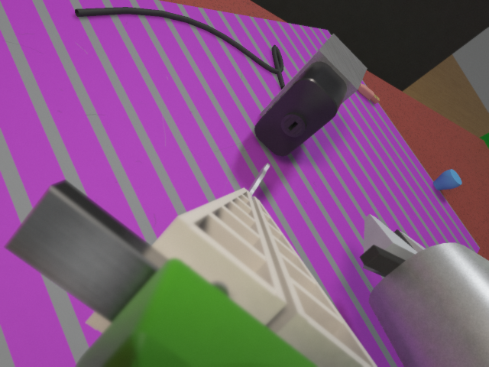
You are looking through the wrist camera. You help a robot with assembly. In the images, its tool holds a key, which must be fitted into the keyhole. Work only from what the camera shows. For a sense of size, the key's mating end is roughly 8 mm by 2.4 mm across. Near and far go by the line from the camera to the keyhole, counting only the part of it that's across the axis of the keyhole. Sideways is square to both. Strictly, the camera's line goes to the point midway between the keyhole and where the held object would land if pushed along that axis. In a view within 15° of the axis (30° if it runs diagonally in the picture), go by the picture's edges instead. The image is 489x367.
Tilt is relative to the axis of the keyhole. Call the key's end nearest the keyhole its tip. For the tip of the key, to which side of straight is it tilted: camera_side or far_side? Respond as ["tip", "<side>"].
["tip", "camera_side"]

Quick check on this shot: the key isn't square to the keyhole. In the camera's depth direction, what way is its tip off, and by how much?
Toward the camera, 5°

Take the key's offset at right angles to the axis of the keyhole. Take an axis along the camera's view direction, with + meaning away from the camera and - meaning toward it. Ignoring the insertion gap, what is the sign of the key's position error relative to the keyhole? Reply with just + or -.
+

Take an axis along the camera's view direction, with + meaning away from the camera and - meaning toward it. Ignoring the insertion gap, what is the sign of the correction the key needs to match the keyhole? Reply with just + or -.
-
